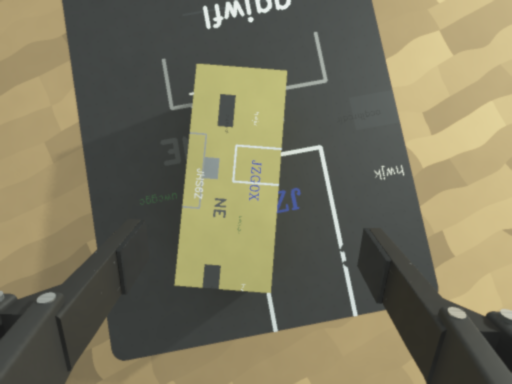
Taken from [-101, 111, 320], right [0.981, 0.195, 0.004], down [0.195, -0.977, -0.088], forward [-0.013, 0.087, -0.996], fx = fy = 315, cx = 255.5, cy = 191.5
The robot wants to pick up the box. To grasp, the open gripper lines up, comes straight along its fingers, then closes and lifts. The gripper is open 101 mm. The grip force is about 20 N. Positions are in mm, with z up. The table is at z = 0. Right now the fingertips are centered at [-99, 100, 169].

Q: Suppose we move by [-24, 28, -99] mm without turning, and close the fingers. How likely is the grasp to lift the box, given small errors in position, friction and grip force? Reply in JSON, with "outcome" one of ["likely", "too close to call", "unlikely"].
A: {"outcome": "too close to call"}

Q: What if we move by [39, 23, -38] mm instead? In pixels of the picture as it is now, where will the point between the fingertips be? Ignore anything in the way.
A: [325, 213]

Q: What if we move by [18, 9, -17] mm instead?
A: [290, 230]
